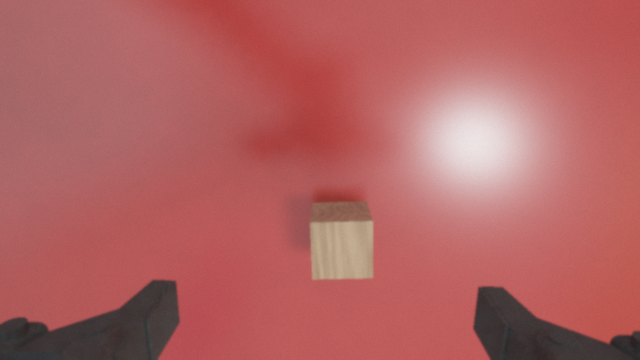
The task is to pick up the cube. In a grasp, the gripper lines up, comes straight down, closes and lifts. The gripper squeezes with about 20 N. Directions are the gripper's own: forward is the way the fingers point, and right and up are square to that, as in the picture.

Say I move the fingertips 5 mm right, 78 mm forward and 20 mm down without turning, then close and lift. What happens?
It's held firmly, and lifts cleanly.

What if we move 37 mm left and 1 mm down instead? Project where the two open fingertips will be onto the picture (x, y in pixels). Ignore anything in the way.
(29, 301) and (320, 307)

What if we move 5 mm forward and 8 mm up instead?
(183, 260) and (471, 265)

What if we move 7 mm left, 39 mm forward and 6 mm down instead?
(200, 253) and (410, 257)

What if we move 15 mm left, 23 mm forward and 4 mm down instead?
(159, 271) and (396, 275)

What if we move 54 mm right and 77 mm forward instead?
(370, 203) and (539, 206)

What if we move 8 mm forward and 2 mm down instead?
(190, 292) and (463, 298)
